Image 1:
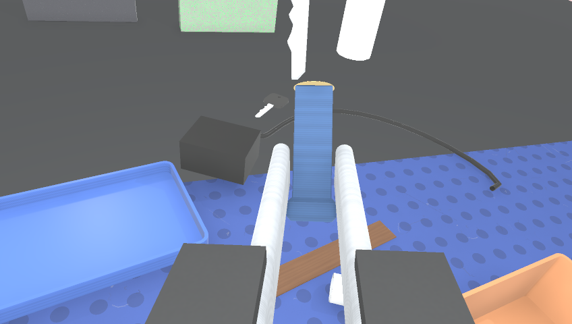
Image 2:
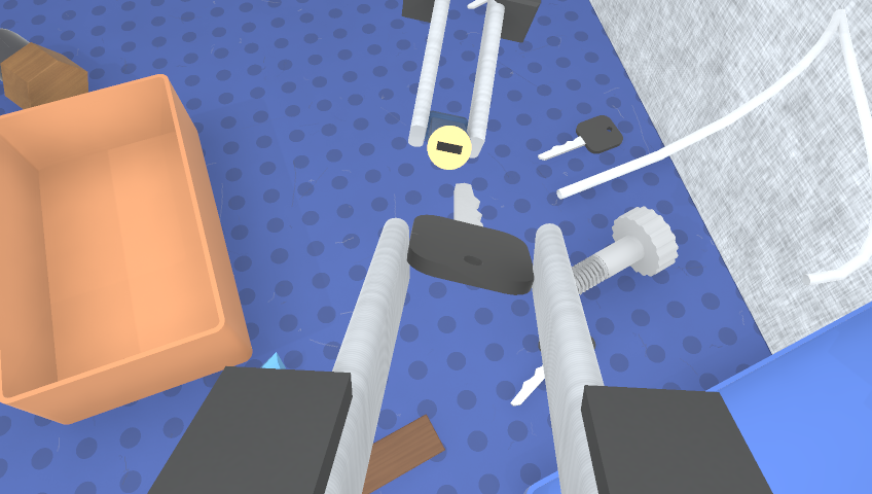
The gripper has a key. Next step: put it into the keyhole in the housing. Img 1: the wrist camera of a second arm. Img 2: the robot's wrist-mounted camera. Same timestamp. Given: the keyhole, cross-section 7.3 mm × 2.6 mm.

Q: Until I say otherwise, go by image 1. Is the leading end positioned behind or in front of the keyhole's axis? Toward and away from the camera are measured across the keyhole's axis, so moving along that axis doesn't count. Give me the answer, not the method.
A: Behind

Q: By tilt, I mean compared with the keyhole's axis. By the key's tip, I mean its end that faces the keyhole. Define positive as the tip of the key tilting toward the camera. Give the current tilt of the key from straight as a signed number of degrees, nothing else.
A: 3.6

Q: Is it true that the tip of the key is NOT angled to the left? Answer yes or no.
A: no

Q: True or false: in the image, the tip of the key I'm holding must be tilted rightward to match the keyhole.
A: True

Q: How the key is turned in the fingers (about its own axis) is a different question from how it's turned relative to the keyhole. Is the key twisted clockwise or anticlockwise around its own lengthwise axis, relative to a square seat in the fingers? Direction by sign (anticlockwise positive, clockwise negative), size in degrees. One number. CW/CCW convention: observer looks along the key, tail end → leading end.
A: -13.1

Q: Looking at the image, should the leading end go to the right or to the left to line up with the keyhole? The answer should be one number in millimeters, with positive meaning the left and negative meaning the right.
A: -6.4

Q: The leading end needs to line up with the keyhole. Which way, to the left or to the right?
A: Right

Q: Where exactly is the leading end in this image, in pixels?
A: (294, 78)

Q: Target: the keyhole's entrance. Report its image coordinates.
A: (314, 88)

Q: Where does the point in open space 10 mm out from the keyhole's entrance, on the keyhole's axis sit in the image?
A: (314, 58)

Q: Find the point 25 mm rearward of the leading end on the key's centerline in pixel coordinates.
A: (298, 12)

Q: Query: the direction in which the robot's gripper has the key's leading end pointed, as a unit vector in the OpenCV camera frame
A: [-0.07, 0.98, -0.21]

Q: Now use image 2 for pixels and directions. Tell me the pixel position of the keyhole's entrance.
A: (449, 147)

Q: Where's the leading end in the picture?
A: (466, 187)

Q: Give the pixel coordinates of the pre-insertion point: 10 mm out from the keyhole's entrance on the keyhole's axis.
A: (450, 154)

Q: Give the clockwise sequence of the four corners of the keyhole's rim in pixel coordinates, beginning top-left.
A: (437, 140), (462, 146), (460, 154), (436, 149)

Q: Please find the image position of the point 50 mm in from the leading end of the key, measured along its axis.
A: (470, 259)

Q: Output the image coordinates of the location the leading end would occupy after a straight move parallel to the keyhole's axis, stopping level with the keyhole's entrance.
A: (465, 181)

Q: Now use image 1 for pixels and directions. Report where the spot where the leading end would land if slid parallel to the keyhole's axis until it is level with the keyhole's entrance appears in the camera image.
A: (294, 97)

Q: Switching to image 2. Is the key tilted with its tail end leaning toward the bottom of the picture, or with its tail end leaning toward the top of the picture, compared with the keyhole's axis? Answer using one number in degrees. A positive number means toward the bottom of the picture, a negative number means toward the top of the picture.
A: 3.2

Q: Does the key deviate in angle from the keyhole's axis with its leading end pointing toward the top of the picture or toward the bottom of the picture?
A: Up
